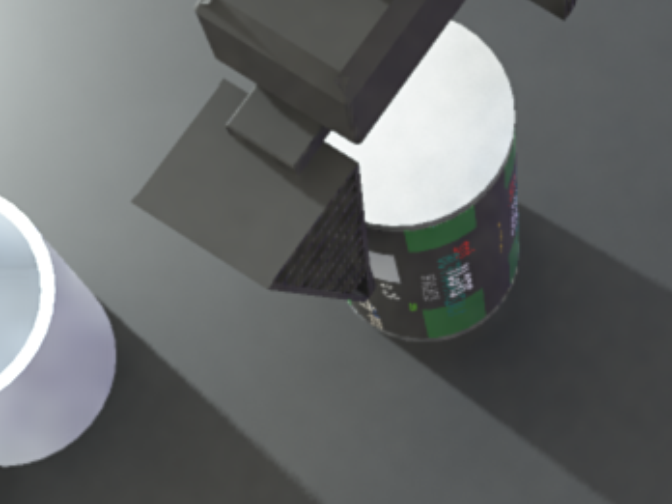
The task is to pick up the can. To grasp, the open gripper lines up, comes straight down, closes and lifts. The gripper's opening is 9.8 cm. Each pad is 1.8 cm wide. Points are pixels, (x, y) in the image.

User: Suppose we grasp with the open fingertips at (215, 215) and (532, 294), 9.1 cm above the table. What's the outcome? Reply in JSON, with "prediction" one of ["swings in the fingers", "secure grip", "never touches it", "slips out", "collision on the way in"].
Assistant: {"prediction": "slips out"}
